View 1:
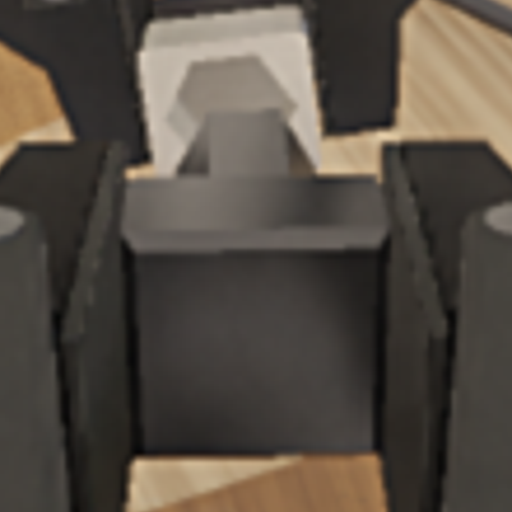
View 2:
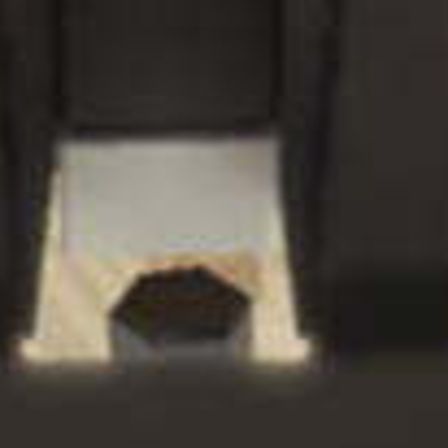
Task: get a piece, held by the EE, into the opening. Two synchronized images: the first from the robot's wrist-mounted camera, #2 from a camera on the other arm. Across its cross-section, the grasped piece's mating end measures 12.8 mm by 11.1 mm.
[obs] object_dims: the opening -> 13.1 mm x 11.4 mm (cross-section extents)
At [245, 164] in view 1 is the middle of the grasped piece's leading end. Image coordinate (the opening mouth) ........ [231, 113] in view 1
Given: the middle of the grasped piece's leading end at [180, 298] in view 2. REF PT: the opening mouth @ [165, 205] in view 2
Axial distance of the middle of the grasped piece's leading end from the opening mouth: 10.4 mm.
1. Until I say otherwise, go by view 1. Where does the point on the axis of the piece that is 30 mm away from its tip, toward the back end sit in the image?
[254, 314]
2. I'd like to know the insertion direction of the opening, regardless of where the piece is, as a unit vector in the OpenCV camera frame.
[-0.03, -0.26, 0.97]
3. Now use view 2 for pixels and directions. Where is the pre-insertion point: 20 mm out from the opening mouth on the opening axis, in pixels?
[166, 393]
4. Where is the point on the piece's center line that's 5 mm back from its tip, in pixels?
[181, 343]
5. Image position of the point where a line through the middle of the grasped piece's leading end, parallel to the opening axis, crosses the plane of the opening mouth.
[180, 196]
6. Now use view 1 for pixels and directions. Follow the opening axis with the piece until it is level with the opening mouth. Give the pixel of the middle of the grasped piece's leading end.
[245, 125]
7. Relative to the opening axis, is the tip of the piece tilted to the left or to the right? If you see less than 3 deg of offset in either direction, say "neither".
neither
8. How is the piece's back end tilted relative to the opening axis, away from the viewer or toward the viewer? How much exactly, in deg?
0 deg
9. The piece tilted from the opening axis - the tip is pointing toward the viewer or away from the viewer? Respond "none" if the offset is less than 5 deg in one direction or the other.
none
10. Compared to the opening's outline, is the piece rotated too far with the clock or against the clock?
with
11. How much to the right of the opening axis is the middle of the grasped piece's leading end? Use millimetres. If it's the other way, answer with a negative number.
1.5
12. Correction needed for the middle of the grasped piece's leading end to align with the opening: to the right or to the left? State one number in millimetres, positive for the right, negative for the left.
-1.5
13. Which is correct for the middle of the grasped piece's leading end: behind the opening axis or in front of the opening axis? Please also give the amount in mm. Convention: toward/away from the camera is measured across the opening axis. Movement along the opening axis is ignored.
Behind, 1.3 mm
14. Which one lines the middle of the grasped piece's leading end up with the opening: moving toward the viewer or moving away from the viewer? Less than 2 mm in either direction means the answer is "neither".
neither
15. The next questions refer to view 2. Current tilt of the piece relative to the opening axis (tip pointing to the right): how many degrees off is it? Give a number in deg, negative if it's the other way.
-1
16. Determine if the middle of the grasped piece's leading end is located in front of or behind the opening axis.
Behind
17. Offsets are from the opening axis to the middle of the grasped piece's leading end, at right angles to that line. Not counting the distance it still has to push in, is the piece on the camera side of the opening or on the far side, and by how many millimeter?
On the far side, 1.5 mm.
